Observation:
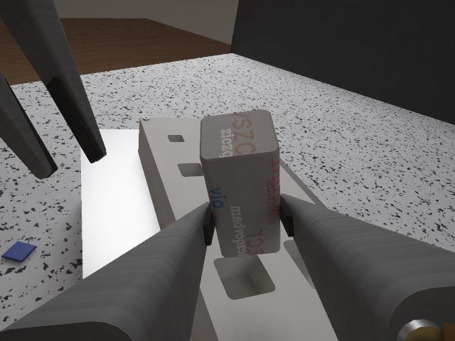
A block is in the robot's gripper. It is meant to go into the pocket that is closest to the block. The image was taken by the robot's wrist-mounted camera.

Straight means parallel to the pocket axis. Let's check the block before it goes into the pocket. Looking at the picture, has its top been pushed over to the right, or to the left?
Left
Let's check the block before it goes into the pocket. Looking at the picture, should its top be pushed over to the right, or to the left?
Right
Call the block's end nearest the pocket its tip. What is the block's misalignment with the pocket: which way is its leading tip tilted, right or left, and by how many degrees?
Right, 13 degrees
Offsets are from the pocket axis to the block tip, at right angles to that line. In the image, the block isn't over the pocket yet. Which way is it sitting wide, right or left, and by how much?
Left, 4 mm
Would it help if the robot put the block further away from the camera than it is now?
Yes
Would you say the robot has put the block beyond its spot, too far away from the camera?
No
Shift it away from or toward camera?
Away
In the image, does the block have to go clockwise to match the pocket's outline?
No.
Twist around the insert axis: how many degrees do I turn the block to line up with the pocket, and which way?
18°, counterclockwise
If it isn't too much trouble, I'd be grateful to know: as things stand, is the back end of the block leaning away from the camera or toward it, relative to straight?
Toward
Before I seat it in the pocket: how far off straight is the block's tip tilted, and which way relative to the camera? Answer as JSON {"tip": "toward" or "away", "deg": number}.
{"tip": "away", "deg": 16}
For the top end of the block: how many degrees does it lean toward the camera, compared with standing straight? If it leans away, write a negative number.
+16°
